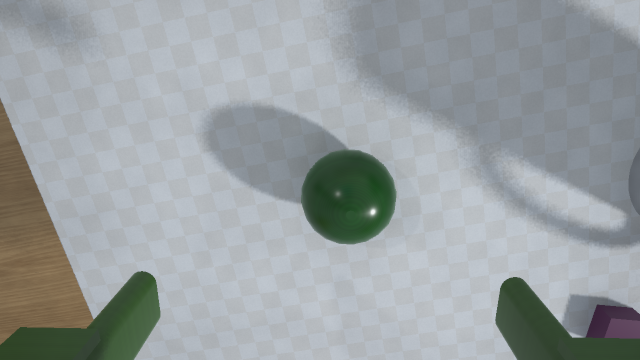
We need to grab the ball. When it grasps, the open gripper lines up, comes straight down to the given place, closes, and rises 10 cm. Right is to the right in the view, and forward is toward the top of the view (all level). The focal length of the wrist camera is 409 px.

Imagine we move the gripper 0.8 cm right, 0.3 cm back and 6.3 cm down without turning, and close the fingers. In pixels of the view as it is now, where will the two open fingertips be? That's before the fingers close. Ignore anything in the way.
(234, 221) and (458, 224)

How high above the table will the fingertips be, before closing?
5.2 cm

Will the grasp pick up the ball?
No

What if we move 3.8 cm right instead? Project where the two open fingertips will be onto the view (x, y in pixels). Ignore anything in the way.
(286, 297) and (627, 303)

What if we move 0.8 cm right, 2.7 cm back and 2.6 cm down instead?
(215, 318) and (479, 323)

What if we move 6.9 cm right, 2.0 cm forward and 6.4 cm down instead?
(374, 171) and (609, 174)
